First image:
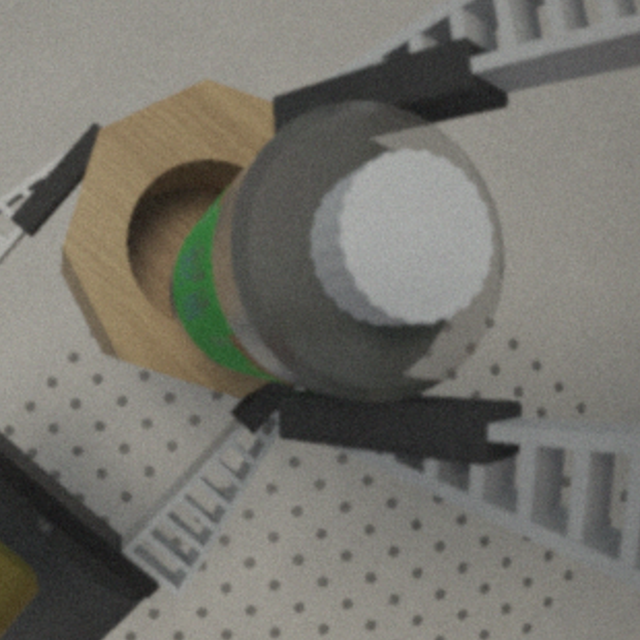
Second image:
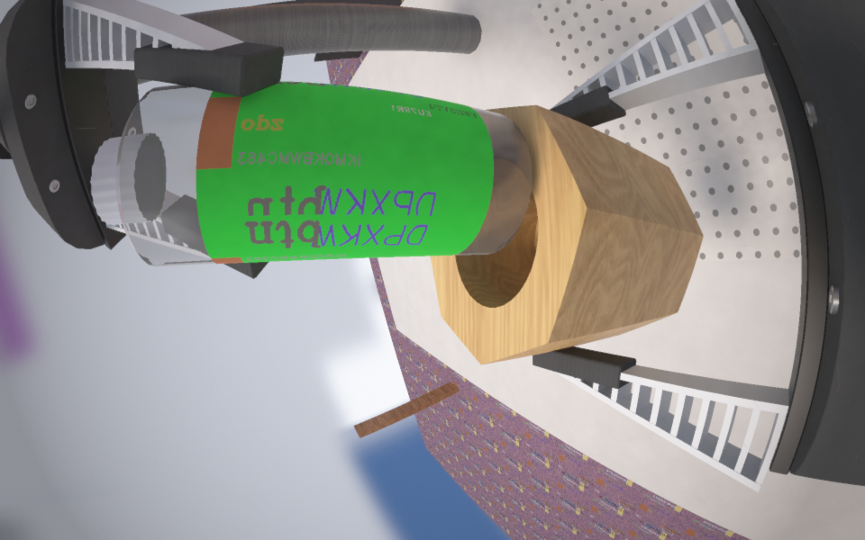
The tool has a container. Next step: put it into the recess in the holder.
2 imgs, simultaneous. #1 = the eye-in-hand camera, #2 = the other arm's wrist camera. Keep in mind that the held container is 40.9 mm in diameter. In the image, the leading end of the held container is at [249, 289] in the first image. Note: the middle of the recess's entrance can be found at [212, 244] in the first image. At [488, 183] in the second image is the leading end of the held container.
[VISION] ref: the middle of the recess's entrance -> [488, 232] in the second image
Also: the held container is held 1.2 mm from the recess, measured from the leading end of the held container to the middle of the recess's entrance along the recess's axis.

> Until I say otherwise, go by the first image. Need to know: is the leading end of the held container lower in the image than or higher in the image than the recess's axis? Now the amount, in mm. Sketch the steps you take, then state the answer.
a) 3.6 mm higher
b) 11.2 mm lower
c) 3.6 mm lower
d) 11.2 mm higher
Leading end at [249, 289], recess at [212, 244]
Gap along the axis ≈ 1.2 mm
Pushed straight in, it lands at [248, 289]
Its miss has a component of 44.8 px toward the bottom of the picture
Scale that way ≈ 4.01 px/mm
Offset = 44.8 / 4.01 = 11.2 mm
So: b
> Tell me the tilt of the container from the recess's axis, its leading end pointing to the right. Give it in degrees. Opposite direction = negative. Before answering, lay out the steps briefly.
Leading end at [249, 289]
50 mm back along its center line: [304, 271]
If it were straight, that would be at [318, 271]
The difference has a component of 14.1 px to the left
At about 5.09 px/mm, that's 14.1 / 5.09 = 2.8 mm
Its rear end leans asin(2.8 / 50) = 3° that way, so its leading end points to the right
So: 3
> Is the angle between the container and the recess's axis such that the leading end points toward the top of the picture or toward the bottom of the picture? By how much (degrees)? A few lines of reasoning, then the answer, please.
Leading end at [249, 289]
50 mm back along its center line: [304, 271]
If it were straight, that would be at [318, 271]
The difference has a component of 0.1 px toward the bottom of the picture
At about 5.51 px/mm, that's 0.1 / 5.51 = 0.0 mm
Its rear end leans asin(0.0 / 50) = 0° that way
So: 0°
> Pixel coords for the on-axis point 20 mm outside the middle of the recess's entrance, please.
[231, 233]
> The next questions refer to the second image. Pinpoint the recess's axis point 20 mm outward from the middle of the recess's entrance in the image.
[424, 229]
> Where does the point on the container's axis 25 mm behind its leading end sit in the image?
[407, 175]
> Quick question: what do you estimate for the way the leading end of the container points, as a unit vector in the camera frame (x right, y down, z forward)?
[0.90, -0.04, 0.43]
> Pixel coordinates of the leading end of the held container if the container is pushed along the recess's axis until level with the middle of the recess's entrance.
[491, 184]
